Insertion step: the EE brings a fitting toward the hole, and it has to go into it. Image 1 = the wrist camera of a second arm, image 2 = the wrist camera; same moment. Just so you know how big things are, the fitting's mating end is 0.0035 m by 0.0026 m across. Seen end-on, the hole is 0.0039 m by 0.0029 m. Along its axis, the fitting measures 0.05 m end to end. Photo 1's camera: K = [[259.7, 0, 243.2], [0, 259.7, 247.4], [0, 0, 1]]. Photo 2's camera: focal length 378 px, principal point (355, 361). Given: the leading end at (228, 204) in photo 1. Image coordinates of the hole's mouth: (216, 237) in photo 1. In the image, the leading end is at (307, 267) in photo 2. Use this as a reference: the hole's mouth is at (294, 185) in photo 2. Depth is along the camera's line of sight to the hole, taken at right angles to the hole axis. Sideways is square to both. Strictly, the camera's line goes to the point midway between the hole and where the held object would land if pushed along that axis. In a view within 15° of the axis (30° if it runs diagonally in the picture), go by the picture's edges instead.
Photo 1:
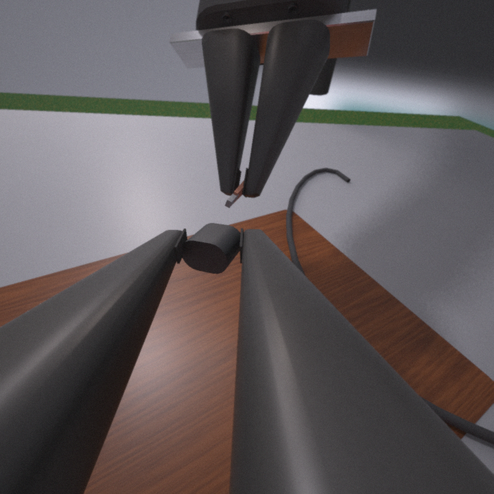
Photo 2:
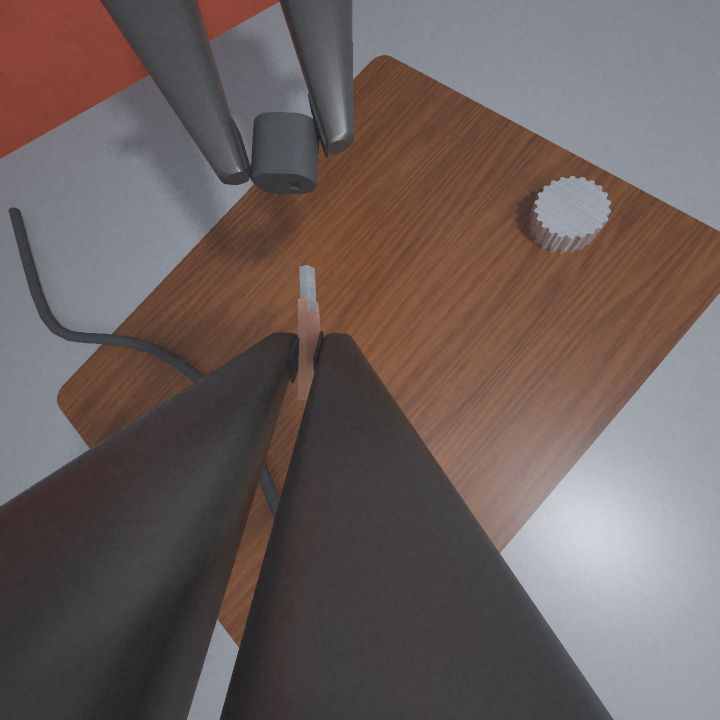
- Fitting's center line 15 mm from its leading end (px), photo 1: (237, 193)
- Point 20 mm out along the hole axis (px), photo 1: (235, 218)
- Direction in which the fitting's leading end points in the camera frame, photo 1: [-0.27, 0.49, -0.83]
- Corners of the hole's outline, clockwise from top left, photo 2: (288, 181), (298, 181), (301, 189), (290, 188)
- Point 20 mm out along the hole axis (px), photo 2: (291, 256)
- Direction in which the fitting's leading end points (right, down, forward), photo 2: [-0.05, -1.00, 0.07]
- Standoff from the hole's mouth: 2.4 cm
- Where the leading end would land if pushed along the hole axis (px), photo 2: (311, 175)
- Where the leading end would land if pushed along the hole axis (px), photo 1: (203, 224)
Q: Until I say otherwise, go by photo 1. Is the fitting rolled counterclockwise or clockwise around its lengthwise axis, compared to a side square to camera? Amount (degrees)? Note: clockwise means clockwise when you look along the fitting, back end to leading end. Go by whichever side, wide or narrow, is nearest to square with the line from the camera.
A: Unclear from this view: somewhere between 47° clockwise and 13° clockwise. A closer look or another angle would help.
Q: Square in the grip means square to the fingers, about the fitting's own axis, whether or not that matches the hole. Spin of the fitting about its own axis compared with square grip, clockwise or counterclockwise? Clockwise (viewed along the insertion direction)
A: Counterclockwise
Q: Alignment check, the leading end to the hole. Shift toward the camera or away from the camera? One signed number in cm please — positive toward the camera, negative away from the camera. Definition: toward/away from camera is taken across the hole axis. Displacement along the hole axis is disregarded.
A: 0.0
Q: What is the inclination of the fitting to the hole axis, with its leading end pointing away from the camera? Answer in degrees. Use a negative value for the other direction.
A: -3
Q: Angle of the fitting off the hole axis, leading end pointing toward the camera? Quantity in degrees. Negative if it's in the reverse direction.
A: 3
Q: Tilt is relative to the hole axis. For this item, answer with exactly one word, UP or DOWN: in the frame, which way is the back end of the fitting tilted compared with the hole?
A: UP
